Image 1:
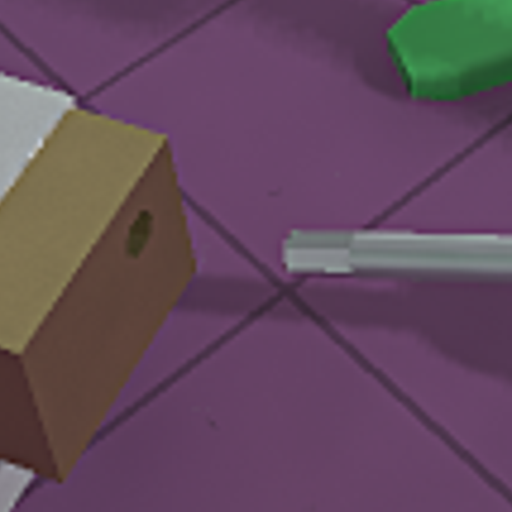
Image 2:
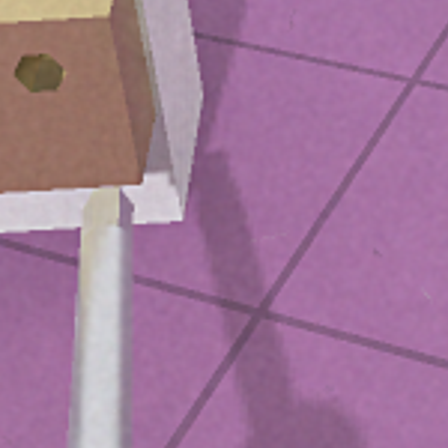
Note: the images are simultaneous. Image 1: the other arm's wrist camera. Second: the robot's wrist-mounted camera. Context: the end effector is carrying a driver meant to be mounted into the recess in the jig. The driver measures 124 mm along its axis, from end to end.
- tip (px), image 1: [291, 253]
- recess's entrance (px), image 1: [139, 234]
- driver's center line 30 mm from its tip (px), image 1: [497, 259]
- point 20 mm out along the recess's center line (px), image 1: [271, 277]
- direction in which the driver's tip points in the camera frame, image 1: [-0.94, 0.05, 0.34]
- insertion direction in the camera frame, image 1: [-0.92, -0.20, 0.35]
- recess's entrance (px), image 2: [40, 73]
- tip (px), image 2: [108, 205]
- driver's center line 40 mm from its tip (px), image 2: [101, 404]
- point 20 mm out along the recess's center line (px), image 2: [8, 174]
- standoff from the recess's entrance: 16.8 mm
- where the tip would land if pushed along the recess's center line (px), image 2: [127, 120]
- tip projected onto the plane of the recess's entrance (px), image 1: [184, 218]

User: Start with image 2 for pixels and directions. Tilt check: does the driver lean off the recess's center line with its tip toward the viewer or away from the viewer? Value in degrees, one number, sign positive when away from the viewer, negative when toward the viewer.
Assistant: 14

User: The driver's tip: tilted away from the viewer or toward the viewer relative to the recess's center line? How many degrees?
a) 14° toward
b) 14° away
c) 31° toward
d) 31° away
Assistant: b

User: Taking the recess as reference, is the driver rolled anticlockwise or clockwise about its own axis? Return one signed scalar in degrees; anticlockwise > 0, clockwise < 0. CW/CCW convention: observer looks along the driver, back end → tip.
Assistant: -4

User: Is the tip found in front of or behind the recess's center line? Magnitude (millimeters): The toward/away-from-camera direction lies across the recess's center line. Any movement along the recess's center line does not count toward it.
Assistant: behind, 4.6 mm

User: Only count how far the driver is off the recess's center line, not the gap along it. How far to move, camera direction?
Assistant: 4.6 mm toward the camera.

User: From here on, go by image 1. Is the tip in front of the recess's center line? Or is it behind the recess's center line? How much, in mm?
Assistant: behind, 12.9 mm
